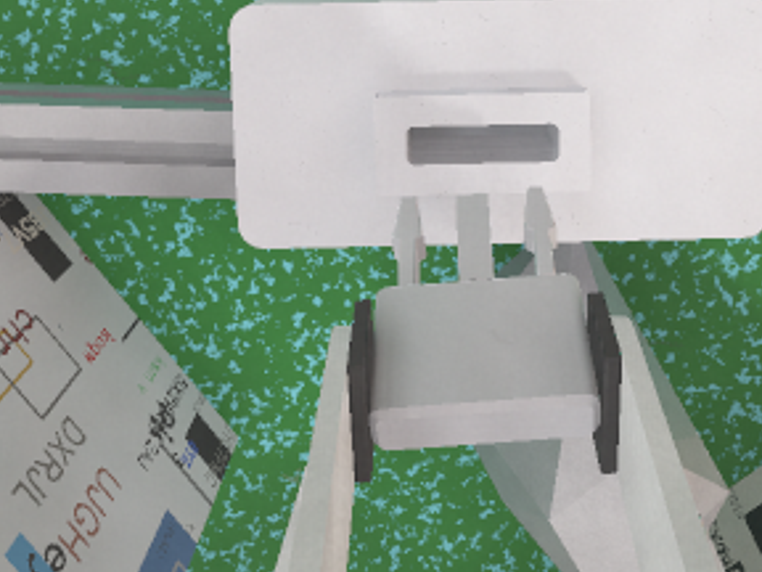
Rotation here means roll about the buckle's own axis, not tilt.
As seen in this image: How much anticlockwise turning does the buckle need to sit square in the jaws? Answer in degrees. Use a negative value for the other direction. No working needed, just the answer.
-4
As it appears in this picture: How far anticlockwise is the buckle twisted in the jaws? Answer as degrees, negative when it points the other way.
4
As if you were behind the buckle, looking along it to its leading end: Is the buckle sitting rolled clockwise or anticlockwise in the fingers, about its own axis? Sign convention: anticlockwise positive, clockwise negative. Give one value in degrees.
4
